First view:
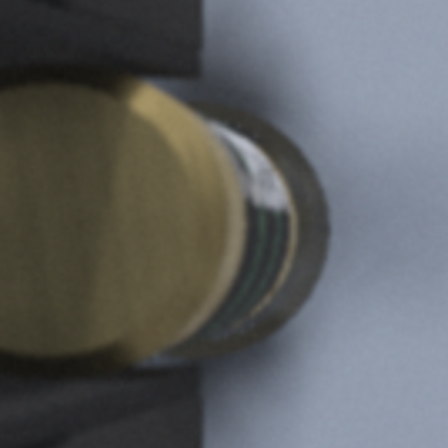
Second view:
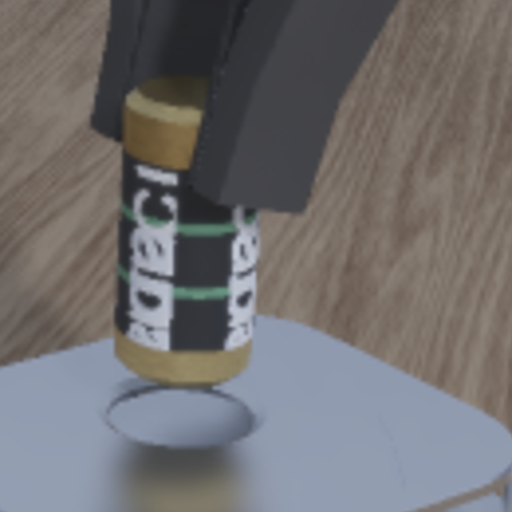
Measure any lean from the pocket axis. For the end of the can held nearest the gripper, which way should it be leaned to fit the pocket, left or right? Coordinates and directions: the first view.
right
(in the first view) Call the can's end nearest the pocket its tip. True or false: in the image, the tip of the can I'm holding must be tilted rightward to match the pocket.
False
